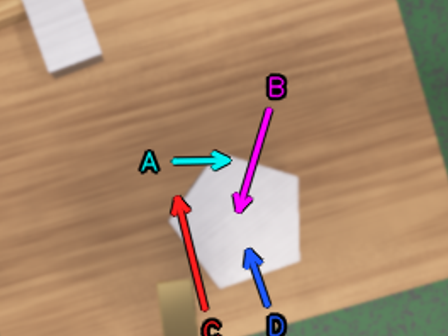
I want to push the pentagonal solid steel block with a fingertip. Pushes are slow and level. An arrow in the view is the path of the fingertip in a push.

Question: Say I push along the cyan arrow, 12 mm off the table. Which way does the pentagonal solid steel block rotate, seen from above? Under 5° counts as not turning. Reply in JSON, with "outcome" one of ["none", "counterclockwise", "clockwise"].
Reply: {"outcome": "clockwise"}
